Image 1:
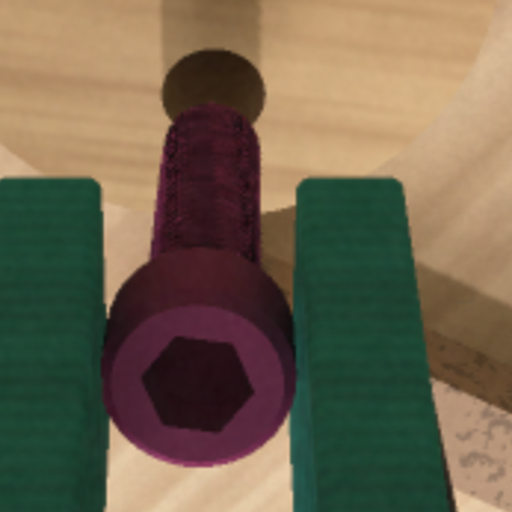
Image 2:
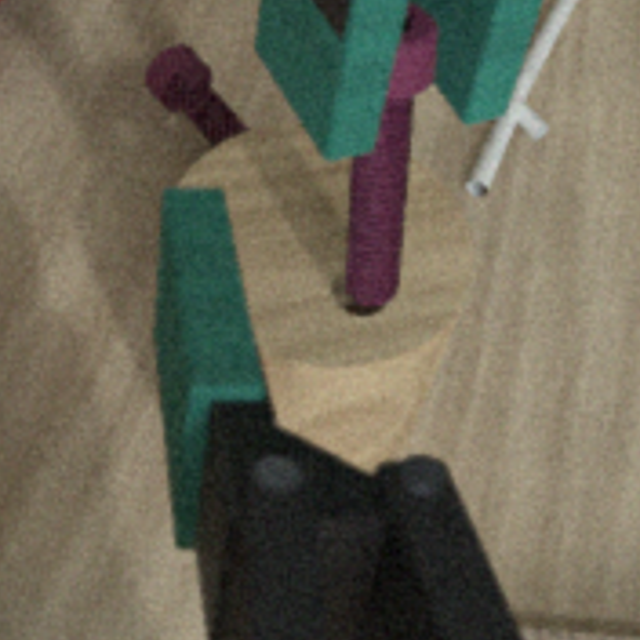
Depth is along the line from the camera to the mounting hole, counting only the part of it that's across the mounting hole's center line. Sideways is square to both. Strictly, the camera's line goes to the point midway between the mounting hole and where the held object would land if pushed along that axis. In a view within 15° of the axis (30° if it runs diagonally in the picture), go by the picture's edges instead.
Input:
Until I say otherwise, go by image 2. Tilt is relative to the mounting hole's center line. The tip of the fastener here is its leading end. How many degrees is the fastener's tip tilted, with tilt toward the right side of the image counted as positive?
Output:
9°

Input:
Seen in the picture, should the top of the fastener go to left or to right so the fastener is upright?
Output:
right

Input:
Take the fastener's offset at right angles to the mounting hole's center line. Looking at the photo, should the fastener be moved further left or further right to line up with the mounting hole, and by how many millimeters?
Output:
Further left, 1.8 mm

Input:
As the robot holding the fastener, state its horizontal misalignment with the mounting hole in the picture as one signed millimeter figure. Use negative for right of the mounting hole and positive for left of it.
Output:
-1.8 mm

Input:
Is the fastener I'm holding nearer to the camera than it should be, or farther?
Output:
It's nearer than it should be.

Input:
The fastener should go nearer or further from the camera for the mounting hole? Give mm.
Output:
Further, 2.5 mm.

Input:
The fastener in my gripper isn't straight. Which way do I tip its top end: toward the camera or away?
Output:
Toward the camera.

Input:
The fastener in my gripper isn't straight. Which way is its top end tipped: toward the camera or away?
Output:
Away from the camera.

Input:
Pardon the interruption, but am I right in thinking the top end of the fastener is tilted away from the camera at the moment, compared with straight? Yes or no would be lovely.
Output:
Yes
